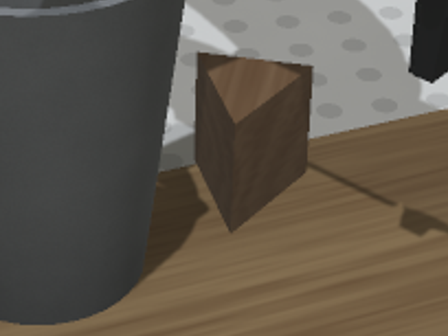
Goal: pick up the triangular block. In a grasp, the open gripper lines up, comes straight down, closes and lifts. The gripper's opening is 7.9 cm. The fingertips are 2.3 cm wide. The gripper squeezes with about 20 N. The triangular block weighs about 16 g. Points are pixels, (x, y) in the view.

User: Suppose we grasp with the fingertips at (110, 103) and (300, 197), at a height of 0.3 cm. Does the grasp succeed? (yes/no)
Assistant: yes
